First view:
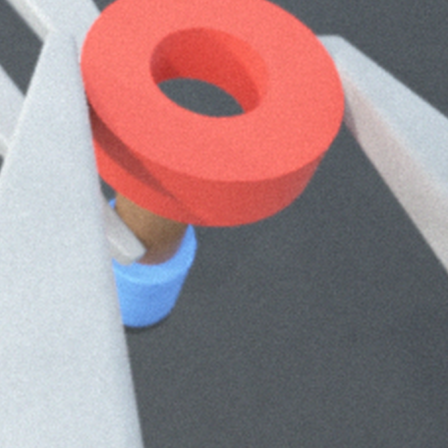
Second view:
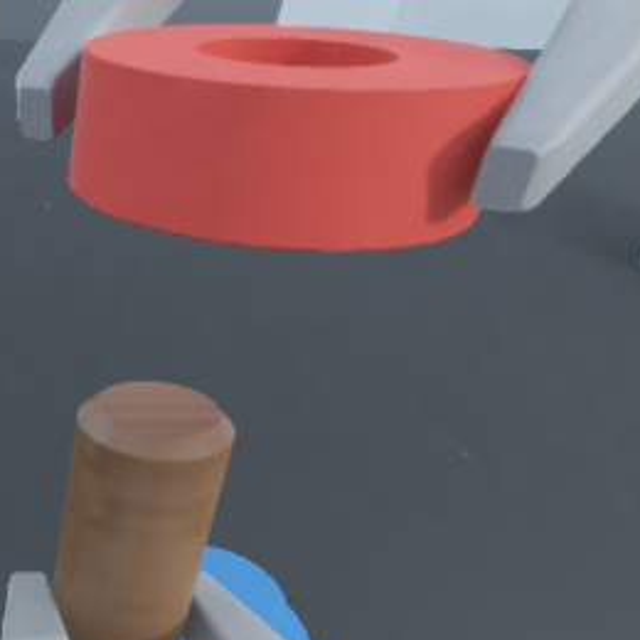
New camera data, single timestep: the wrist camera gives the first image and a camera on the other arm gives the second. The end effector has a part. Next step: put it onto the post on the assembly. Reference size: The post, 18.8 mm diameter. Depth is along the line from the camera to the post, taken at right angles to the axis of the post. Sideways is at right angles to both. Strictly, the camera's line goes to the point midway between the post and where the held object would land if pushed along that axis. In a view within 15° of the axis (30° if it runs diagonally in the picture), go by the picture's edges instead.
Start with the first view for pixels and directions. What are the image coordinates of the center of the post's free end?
(174, 134)

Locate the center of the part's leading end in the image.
(193, 119)

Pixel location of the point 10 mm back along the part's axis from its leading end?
(204, 85)

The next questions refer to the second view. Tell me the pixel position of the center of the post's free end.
(158, 407)

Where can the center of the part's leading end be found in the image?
(261, 190)

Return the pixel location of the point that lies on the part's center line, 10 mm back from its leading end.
(284, 93)

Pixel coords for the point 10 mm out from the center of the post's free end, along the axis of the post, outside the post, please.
(174, 328)

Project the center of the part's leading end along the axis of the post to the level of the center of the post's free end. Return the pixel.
(216, 375)

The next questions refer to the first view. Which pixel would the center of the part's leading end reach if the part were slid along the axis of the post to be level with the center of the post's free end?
(172, 186)

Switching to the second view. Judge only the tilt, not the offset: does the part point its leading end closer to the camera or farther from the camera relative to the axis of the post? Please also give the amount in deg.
0°

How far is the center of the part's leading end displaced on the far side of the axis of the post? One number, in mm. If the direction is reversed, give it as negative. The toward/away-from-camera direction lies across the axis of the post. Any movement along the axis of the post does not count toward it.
12

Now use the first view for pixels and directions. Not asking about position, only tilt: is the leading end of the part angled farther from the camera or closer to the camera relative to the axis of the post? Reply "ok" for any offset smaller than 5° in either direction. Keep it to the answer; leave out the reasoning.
ok

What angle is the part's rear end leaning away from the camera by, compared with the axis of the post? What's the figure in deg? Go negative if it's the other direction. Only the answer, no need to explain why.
0
